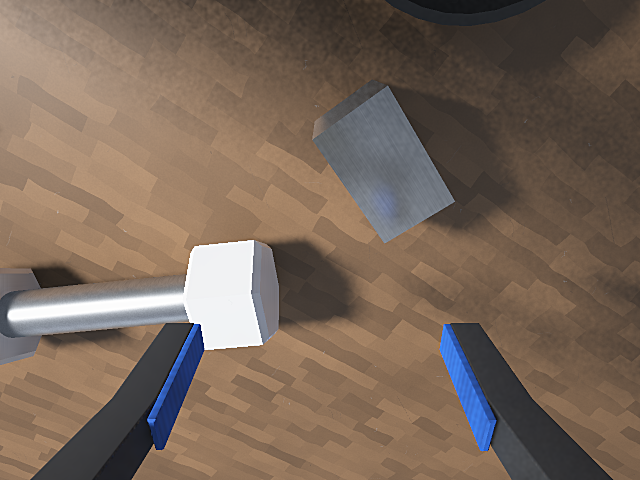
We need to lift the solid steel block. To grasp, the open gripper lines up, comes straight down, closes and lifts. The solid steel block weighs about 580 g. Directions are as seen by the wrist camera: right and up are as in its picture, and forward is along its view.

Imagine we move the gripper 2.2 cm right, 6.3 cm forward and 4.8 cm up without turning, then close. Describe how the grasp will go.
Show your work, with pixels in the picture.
Open fingertips: [293, 198] and [446, 198]
Their height above the table: 1.8 cm
Way in: clear.
The fingers overlap it by 2.9 cm from their tips.
They meet a corner or a slope.
That's too steep for friction to hold.
Answer: It slips out as the fingers close.

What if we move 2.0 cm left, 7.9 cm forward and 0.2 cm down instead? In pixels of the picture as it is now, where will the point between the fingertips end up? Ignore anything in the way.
[281, 300]

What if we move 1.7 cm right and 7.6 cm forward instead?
[354, 297]
